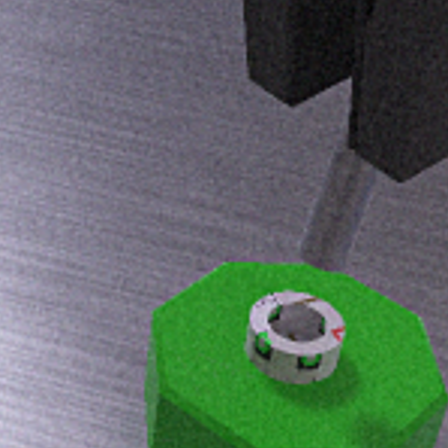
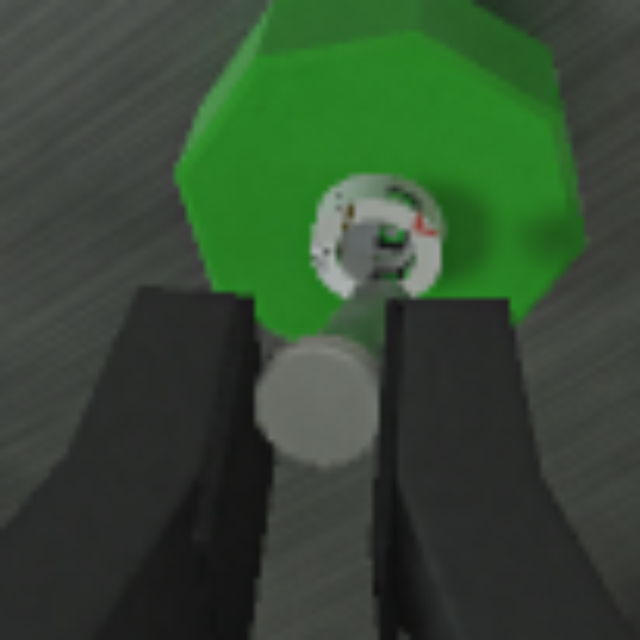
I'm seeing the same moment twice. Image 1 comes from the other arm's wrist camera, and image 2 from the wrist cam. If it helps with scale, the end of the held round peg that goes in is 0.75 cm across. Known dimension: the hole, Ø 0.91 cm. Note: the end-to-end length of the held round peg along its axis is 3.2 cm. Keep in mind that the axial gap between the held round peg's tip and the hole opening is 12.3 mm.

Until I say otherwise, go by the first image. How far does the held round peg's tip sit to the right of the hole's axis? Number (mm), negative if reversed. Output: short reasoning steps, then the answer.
Tip at (320, 261), hole at (297, 322)
Gap along the axis ≈ 12.3 mm
Pushed straight in, it lands at (306, 325)
Its miss has a component of 9.7 px to the right
Scale that way ≈ 6.62 px/mm
Offset = 9.7 / 6.62 = 1.5 mm
Final answer: 1.5
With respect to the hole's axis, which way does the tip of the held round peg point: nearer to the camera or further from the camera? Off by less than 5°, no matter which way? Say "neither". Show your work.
If it were straight, the held round peg would be seen about 53° from end-on
It's seen about 73° from end-on
Its rear end leans 73 - 53 = 20° further from the camera, so its tip points nearer to the camera
Final answer: Nearer
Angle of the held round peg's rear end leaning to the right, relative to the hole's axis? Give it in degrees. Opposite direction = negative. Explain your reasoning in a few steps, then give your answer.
Tip at (320, 261)
10 mm back along its center line: (343, 198)
If it were straight, that would be at (331, 204)
The difference has a component of 10.5 px to the right
At about 7.12 px/mm, that's 10.5 / 7.12 = 1.5 mm
Its rear end leans asin(1.5 / 10) = 9° that way, so its tip points to the left
Final answer: 9
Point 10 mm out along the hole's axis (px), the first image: (307, 270)
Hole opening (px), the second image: (376, 254)
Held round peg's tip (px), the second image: (381, 311)
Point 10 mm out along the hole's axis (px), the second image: (370, 304)
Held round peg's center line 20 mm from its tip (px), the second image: (345, 367)
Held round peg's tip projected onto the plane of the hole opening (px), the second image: (387, 248)
